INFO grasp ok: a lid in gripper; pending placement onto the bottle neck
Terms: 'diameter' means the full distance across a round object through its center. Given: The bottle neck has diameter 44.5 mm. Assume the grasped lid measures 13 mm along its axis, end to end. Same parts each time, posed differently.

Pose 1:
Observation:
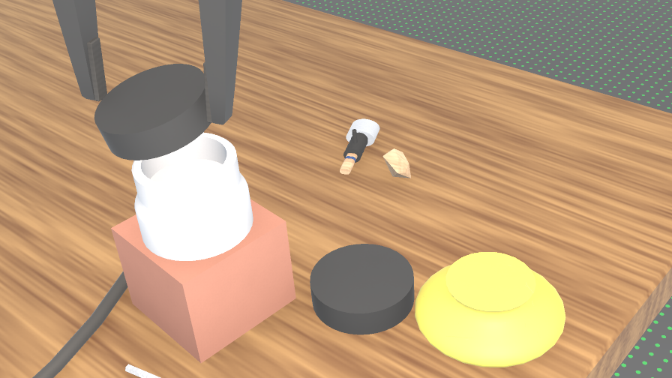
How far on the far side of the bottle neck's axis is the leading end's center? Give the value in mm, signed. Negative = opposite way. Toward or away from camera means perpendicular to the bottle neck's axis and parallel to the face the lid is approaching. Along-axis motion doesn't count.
+6

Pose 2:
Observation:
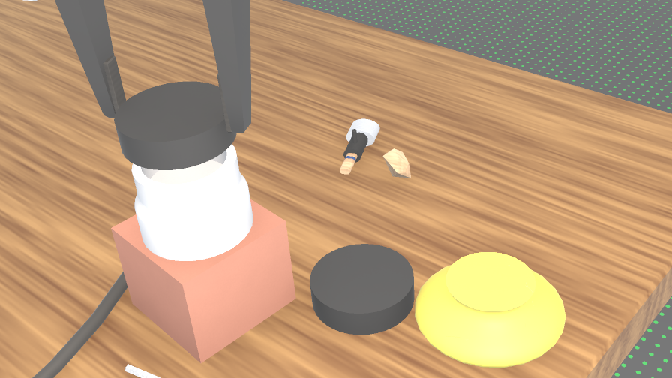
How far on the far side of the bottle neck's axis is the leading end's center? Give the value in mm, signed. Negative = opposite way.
0

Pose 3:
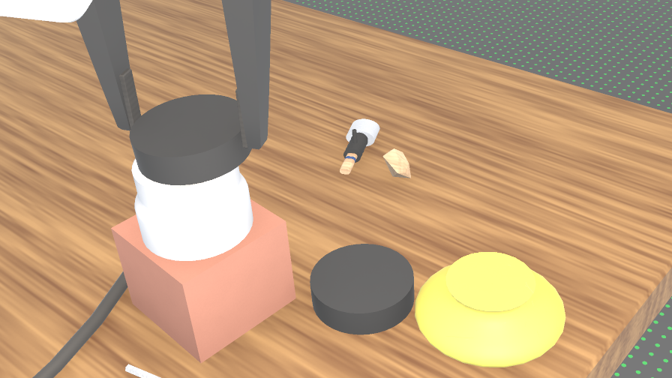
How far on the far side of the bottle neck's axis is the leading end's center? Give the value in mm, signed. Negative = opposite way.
-6
